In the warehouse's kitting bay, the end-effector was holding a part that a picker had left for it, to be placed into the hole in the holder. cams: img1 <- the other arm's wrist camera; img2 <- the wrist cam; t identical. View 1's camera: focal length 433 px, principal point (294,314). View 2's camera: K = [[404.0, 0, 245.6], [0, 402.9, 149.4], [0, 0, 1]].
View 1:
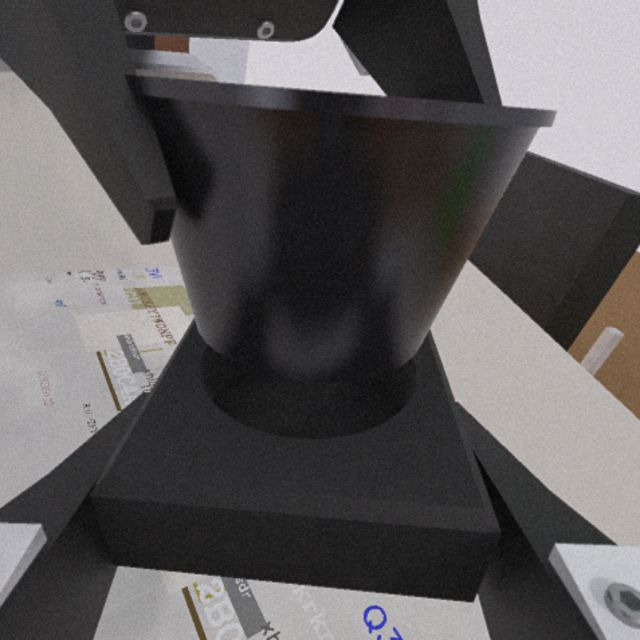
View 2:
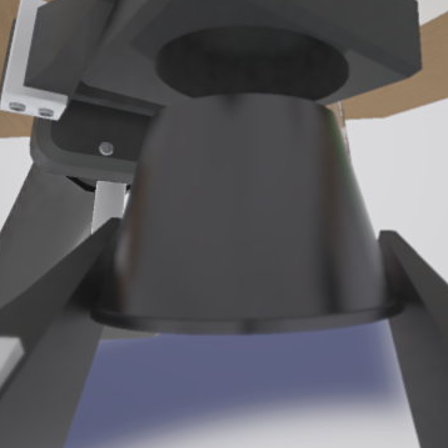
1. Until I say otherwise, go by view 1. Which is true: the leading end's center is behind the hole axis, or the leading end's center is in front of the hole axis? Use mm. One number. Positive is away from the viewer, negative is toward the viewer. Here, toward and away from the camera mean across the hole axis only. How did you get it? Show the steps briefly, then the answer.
View 1: leading end at (309,315), hole at (307,360)
View 2: leading end at (243,127), hole at (251,76)
Let g be the gap along the axis, d the offset away from view 1's camera, and s the offset to the right in view 1
s ≈ -0.1 mm
In view 1 it looks 9.5 mm out along the axis: 0.81 g + 0.58 d = 9.5
In view 2 it looks 13.1 mm out along the axis: 0.91 g - 0.34 d + 0.22 s = 13.1
Solving: g = 13.5 mm, d = -2.5 mm
Final answer: -2.5
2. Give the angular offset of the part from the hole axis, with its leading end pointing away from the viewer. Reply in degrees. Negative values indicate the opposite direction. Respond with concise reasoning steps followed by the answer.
Leading end at (309,315)
30 mm back along its center line: (323,171)
If it were straight, that would be at (314,172)
The difference has a component of 1.3 px away from the viewer
At about 1.12 px/mm, that's 1.3 / 1.12 = 1.2 mm
Its tail end leans asin(1.2 / 30) = 2° that way, so its leading end points toward the viewer
Final answer: -2
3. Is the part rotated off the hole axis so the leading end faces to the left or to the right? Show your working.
Leading end at (309,315)
30 mm back along its center line: (323,171)
If it were straight, that would be at (314,172)
The difference has a component of 9.6 px to the right
At about 5.5 px/mm, that's 9.6 / 5.5 = 1.7 mm
Its tail end leans asin(1.7 / 30) = 3° that way, so its leading end points to the left
Final answer: Left
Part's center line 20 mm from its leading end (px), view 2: (245,205)
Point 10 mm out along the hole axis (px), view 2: (249,112)
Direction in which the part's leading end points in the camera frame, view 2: [-0.02, -0.97, 0.24]
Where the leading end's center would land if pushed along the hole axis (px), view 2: (245,79)
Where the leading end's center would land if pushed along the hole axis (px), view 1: (307,366)
